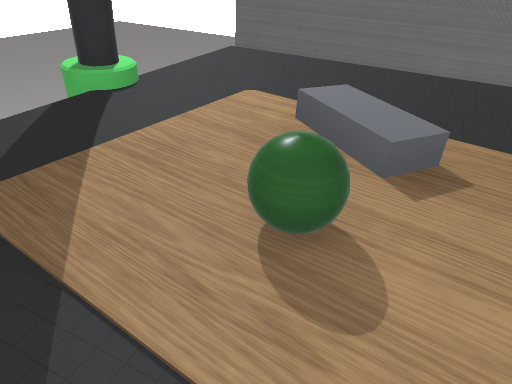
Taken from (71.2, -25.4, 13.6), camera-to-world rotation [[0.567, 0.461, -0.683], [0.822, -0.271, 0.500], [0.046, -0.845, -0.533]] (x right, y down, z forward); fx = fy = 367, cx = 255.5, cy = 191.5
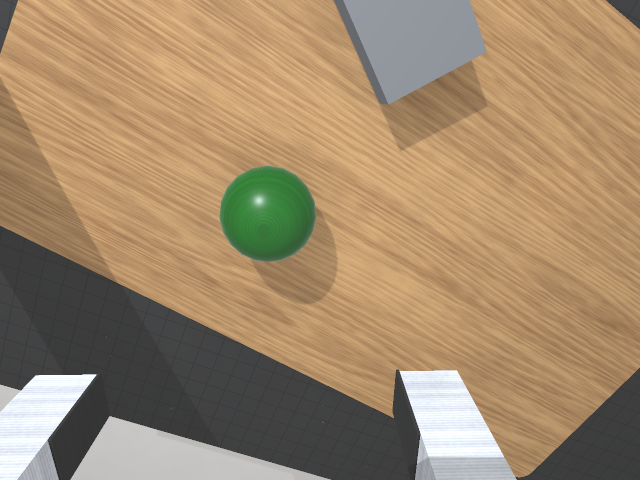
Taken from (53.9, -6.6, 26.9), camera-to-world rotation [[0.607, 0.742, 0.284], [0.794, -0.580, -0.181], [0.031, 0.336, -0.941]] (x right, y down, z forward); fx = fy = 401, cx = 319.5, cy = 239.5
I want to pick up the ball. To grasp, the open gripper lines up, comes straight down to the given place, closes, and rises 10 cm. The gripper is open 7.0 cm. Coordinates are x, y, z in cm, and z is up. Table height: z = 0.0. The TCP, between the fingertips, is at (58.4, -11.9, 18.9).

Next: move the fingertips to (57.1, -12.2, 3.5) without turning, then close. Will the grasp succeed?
Yes.
